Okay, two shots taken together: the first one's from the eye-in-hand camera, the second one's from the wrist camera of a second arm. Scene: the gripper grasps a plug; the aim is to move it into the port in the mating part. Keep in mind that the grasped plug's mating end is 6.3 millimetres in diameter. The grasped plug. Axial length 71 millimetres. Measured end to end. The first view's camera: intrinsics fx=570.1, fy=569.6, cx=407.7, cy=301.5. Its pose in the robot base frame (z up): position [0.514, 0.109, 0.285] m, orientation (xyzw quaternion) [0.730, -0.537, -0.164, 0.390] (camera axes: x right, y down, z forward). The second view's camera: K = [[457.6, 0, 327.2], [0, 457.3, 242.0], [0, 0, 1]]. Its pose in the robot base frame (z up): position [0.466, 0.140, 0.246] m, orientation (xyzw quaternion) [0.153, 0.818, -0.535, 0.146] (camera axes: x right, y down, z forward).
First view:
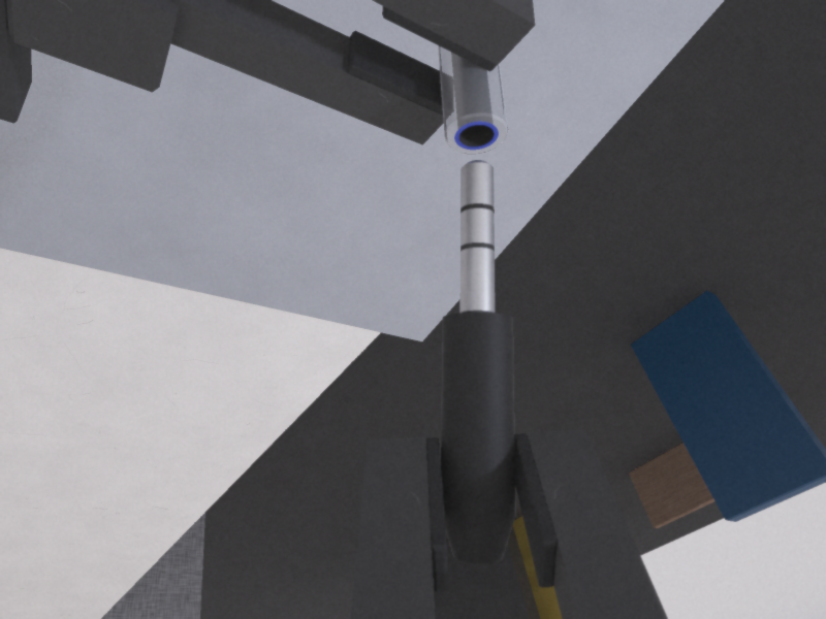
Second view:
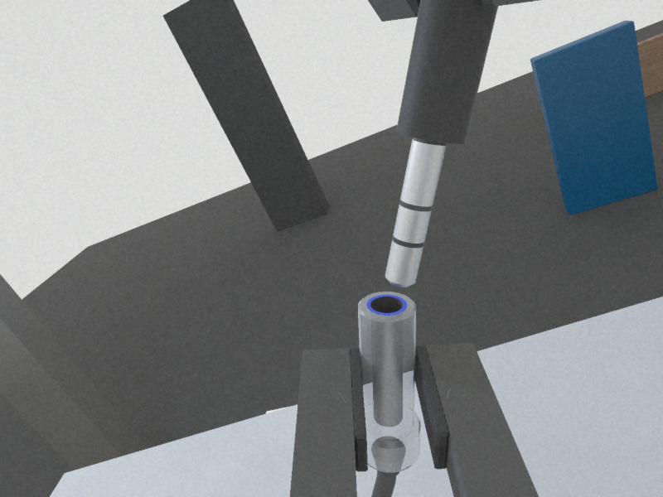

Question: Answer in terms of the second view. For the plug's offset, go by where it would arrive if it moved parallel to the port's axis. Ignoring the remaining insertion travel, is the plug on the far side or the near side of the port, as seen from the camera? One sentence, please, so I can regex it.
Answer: It is on the far side.
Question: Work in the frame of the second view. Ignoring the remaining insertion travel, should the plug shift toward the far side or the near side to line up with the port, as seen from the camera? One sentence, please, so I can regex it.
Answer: It should shift toward the near side.
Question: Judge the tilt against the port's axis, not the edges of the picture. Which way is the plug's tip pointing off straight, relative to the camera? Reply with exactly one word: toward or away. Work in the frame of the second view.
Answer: toward
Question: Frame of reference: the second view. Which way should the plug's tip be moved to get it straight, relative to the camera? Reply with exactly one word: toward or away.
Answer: away
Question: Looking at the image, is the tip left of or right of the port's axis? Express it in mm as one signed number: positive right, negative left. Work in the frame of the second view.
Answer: 3
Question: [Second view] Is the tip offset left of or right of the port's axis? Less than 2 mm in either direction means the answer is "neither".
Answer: Right
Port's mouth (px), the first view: [476, 136]
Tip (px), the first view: [477, 164]
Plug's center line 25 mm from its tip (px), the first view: [477, 291]
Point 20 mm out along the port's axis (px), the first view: [485, 228]
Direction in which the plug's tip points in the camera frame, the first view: [0.02, -0.98, 0.19]
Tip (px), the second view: [399, 282]
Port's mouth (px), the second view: [386, 304]
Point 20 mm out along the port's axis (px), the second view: [385, 213]
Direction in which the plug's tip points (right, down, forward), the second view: [-0.14, 0.93, 0.34]
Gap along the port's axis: 4 mm
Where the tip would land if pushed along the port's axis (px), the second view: [399, 299]
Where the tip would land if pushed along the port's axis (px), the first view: [475, 147]
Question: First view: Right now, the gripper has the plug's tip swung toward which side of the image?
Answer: Right
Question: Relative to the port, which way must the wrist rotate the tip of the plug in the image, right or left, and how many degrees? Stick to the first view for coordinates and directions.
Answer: Left, 5.3 degrees
